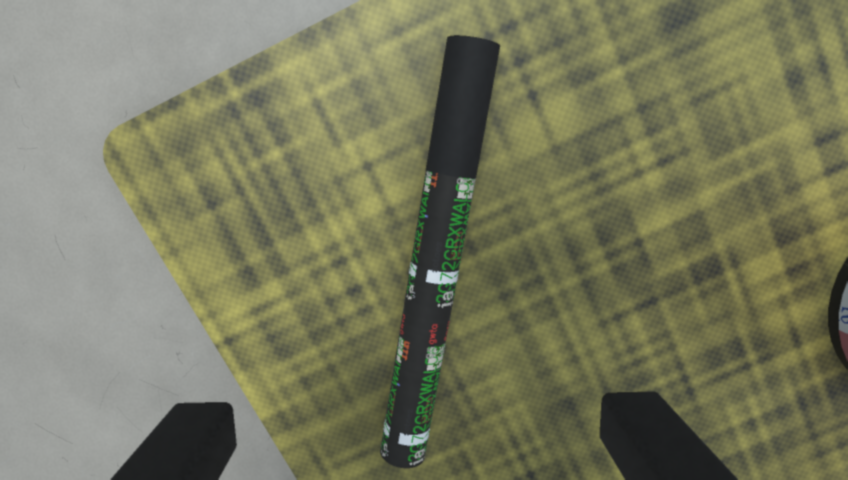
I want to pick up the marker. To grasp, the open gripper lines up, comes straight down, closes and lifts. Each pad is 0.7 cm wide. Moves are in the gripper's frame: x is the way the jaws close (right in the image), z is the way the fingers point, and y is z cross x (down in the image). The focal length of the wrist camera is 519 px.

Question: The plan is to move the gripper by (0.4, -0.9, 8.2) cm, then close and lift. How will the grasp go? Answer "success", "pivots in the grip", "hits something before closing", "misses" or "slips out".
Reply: success

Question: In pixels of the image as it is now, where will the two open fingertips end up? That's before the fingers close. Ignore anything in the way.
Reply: (327, 261) and (525, 257)

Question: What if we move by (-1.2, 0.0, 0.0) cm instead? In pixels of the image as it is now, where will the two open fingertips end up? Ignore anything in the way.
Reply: (167, 426) and (532, 417)

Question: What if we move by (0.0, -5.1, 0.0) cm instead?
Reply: (206, 137) and (616, 130)

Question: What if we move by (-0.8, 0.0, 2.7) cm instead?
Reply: (241, 361) and (526, 354)
